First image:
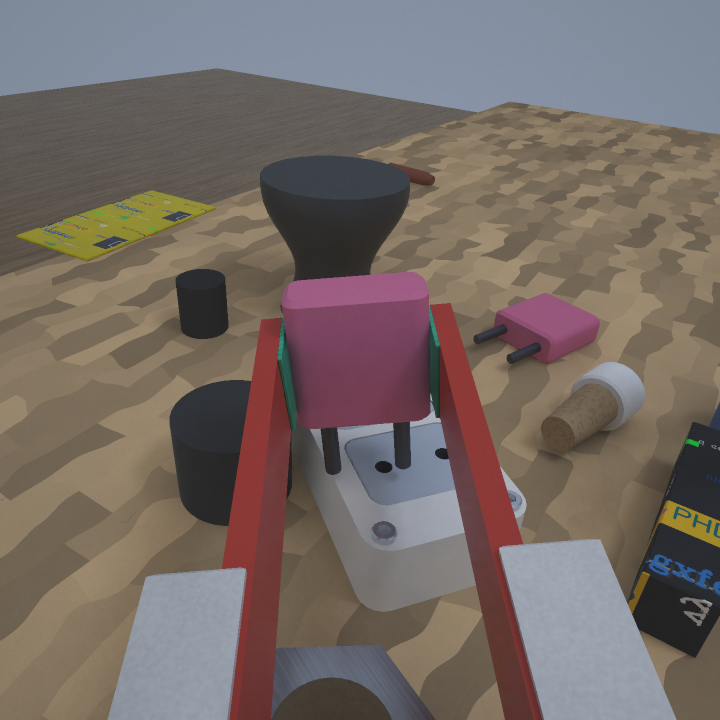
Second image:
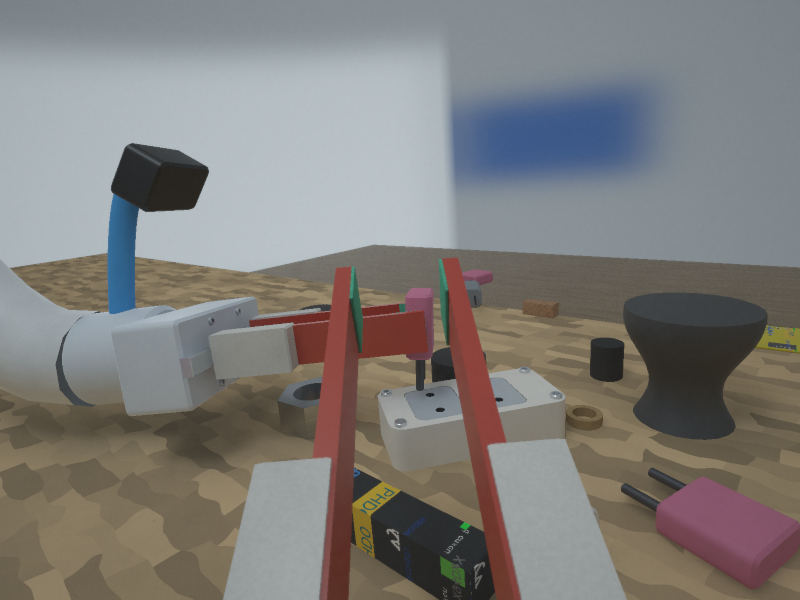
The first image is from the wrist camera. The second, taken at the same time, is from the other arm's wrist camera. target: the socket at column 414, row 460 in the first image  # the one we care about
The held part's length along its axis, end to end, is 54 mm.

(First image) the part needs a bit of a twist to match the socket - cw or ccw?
ccw
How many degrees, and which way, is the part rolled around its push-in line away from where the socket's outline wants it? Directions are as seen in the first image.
18° clockwise.
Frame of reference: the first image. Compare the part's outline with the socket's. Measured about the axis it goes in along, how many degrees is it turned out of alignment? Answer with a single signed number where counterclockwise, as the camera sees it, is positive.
-18 degrees
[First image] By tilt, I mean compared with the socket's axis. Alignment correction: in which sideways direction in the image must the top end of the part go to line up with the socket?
Right
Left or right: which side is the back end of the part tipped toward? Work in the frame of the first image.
Left
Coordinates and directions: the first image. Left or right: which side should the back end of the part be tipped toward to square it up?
Right
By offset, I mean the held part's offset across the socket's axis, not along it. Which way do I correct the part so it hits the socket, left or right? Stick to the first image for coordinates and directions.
right
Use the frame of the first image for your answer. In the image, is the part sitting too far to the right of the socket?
No
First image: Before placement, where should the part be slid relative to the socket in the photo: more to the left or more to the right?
It should be slid more to the right.
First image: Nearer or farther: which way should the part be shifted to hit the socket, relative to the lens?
Farther
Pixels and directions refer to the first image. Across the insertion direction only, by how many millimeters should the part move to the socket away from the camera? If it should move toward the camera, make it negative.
+10.2 mm
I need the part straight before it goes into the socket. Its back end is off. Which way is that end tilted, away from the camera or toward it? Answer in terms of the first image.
Away from the camera.
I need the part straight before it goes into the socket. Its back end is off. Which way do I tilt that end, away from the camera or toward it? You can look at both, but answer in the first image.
Toward the camera.
